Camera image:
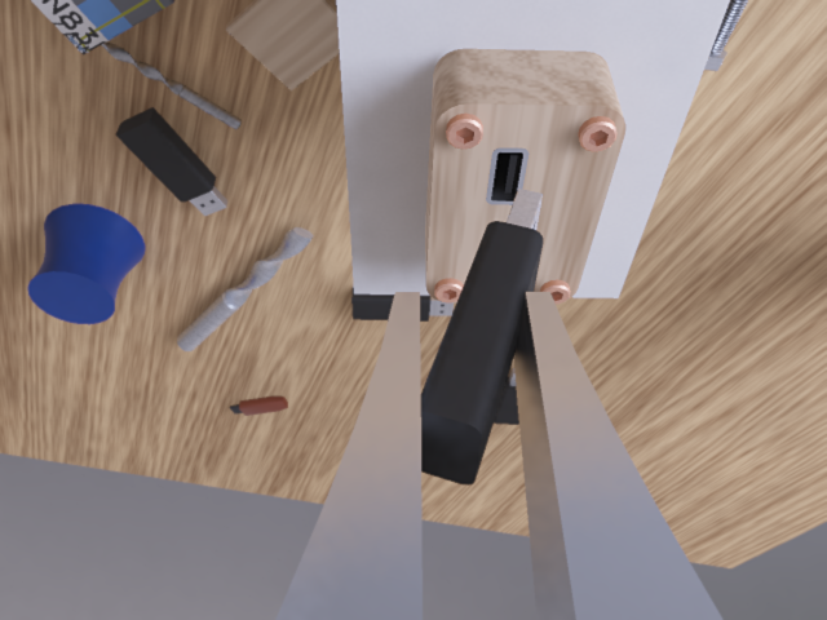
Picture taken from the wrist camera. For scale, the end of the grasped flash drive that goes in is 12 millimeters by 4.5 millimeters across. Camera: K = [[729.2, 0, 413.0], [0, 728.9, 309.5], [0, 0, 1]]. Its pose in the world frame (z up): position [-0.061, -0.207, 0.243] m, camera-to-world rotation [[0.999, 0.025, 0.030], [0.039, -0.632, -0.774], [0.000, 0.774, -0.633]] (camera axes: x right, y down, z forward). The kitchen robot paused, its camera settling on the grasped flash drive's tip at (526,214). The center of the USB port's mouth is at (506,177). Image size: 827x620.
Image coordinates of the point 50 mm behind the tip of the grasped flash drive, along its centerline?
(447,442)
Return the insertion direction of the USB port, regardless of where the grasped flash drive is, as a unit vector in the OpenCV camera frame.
[0.00, -0.77, 0.63]
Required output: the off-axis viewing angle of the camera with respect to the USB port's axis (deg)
41°
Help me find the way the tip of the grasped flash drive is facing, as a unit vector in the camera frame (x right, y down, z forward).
[0.32, -0.73, 0.60]
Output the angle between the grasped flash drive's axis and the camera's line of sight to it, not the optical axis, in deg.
43°
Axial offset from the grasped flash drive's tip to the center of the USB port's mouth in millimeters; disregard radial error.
13.6 mm
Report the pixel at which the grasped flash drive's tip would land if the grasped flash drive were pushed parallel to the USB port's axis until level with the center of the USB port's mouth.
(520,166)
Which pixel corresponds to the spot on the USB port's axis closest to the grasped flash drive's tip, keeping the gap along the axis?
(512,225)
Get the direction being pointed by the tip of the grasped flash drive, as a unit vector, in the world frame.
[0.32, 0.01, -0.95]
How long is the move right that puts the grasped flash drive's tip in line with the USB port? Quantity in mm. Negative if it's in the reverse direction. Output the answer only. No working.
-2.8
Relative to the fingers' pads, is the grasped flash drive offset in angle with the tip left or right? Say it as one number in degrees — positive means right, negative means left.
19
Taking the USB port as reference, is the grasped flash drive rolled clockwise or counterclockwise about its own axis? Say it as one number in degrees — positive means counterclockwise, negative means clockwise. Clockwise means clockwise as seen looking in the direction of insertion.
1
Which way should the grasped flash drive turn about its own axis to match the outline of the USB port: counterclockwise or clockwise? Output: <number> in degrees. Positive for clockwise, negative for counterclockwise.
1
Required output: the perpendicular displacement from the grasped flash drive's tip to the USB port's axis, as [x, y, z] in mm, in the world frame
[-2.2, -2.7, 0.0]
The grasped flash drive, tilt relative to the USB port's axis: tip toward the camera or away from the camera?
away
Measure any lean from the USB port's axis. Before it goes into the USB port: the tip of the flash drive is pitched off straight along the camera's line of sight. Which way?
Away from the lens
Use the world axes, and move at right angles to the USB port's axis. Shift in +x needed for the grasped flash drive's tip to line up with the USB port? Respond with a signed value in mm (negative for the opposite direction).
-2.2
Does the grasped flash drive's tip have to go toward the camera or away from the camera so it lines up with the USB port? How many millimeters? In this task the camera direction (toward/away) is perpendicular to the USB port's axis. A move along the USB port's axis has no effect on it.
away, 2.1 mm
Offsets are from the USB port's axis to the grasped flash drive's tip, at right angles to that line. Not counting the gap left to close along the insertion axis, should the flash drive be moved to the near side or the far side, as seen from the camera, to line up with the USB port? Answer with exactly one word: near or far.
far
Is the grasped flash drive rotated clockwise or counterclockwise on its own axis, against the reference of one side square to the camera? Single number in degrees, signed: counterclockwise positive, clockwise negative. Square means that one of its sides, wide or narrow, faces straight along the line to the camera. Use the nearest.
7
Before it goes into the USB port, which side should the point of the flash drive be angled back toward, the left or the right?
It should be angled back toward the left.
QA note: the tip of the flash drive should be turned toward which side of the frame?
Left
